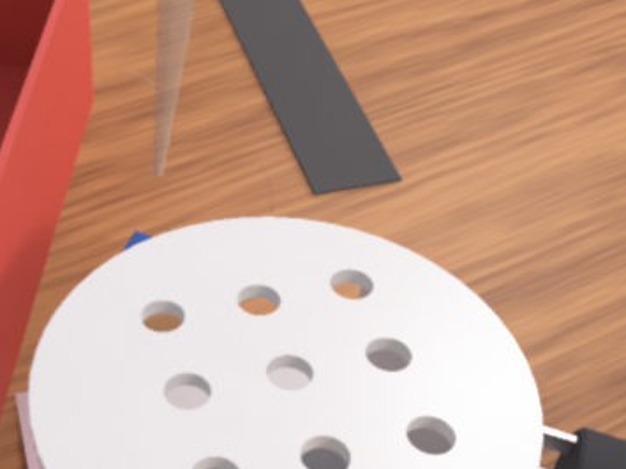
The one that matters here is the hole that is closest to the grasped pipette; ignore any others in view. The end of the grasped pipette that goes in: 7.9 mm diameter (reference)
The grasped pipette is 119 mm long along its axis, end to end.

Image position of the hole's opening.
[187, 391]
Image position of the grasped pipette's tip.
[157, 174]
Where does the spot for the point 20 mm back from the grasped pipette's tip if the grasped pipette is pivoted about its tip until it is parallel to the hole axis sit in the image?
[156, 61]
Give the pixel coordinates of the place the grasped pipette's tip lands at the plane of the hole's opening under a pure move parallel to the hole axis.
[159, 407]
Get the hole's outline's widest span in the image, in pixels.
48 px
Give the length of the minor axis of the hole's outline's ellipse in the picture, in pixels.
37 px
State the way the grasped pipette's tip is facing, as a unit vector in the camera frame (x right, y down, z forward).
[-0.10, 0.72, 0.69]
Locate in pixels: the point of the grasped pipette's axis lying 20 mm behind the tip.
[170, 55]
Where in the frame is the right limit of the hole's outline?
[211, 391]
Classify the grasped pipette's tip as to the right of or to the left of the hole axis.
left
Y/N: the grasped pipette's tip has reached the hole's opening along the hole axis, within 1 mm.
no
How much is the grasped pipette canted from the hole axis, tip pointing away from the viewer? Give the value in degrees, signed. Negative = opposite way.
-5.3
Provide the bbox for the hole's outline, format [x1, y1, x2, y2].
[163, 372, 211, 409]
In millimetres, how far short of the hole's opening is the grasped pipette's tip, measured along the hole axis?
59 mm
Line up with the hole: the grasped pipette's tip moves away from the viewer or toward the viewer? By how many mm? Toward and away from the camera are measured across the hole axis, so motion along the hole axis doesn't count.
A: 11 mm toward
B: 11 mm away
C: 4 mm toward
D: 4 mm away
D
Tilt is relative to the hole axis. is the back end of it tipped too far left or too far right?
right
